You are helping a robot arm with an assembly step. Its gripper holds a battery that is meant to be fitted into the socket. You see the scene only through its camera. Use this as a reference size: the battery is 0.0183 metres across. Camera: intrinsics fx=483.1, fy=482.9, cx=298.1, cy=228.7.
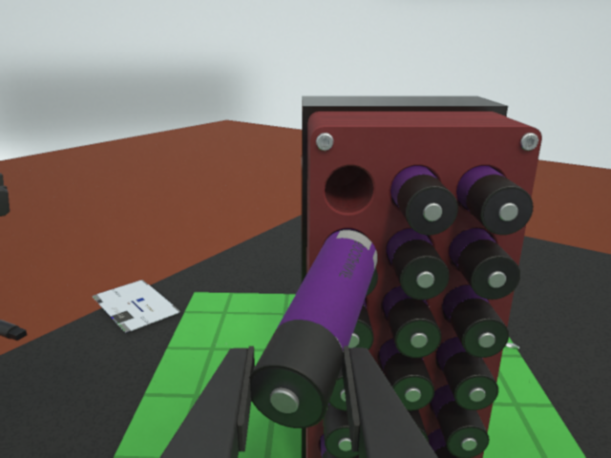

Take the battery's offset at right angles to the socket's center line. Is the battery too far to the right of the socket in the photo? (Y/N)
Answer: N

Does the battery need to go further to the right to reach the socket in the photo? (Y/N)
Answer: Y

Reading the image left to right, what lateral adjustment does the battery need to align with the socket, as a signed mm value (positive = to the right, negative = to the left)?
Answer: +6 mm

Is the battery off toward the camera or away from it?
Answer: away

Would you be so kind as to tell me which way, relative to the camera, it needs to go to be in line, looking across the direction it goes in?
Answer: Toward the camera

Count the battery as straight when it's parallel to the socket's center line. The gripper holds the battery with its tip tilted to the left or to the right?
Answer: The tip is tilted to the right.
